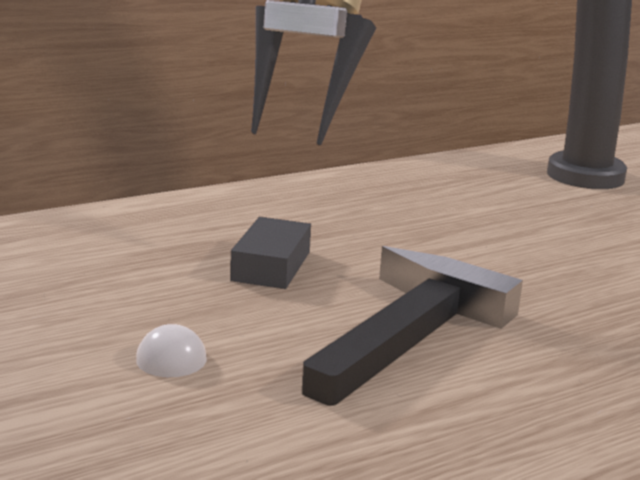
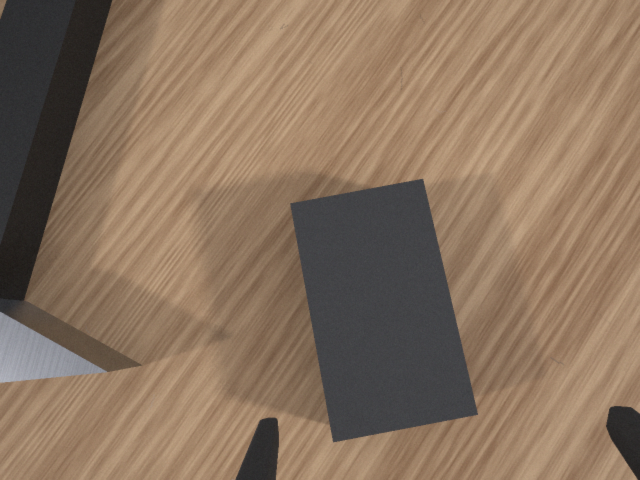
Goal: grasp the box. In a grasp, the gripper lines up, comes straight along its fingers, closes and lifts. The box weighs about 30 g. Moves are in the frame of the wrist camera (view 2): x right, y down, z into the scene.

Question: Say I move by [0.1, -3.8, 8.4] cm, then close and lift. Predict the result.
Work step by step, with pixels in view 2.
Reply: Open fingertips: [301, 227] and [469, 220]
Their height above the table: 3.4 cm
Way in: clear.
Between the pads: nothing. They close 0.5 cm short of it.
Answer: The fingers miss it, and close on air.
